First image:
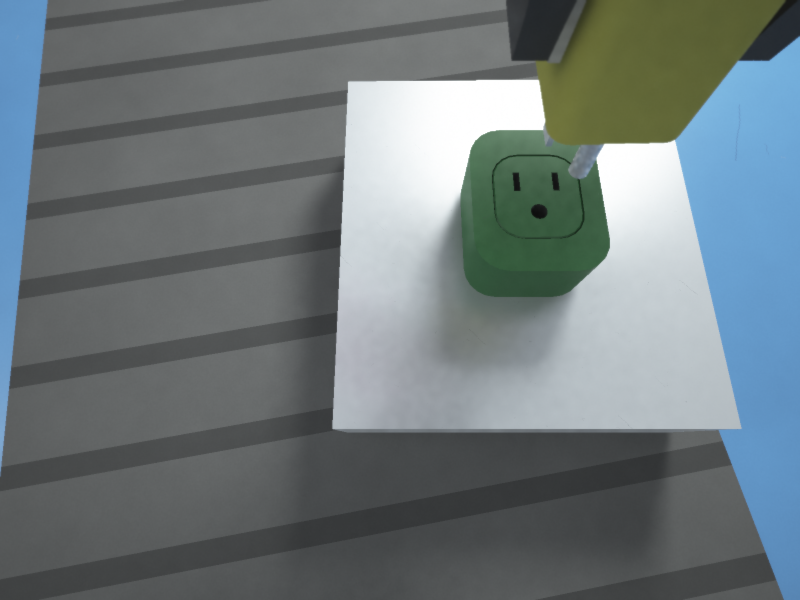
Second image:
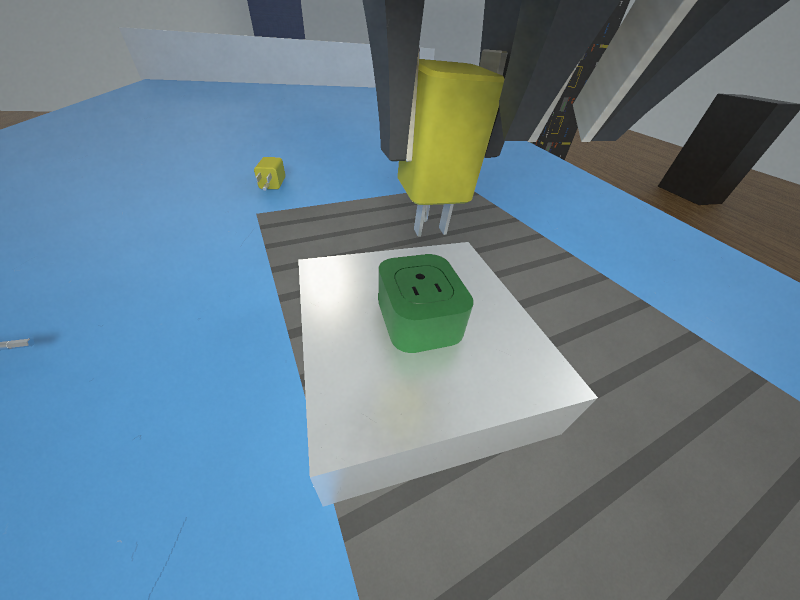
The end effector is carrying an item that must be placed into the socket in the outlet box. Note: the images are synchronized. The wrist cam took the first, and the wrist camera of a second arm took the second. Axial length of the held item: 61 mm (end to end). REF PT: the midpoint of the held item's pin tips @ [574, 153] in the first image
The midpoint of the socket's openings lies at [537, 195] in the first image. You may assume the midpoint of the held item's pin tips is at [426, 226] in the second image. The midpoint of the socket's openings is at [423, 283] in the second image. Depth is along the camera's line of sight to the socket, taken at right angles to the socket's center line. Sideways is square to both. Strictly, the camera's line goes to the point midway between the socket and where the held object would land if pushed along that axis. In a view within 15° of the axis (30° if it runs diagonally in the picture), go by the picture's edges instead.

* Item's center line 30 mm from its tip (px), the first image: [627, 47]
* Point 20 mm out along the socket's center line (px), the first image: [558, 156]
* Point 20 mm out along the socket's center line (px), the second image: [428, 251]
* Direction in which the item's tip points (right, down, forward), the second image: [-0.10, 0.70, 0.71]
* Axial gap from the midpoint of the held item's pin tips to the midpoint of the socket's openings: 30.2 mm
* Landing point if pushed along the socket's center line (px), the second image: [419, 276]
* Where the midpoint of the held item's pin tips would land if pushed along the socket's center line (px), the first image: [539, 212]

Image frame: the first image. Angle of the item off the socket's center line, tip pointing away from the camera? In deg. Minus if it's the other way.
-2

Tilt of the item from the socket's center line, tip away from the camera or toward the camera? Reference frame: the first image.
Toward

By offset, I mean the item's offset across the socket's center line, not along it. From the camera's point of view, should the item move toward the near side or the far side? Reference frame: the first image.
Toward the far side.

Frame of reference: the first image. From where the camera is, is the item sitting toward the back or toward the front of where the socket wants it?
front

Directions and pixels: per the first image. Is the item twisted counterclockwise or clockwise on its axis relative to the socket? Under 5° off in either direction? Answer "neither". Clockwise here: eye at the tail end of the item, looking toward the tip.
neither

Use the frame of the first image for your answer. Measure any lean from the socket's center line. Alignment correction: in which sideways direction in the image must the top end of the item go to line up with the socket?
Right

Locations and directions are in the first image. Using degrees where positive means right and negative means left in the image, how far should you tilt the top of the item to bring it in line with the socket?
3°

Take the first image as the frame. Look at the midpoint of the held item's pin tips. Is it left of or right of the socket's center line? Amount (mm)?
Right, 3.2 mm

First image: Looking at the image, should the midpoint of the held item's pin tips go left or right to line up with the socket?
Left
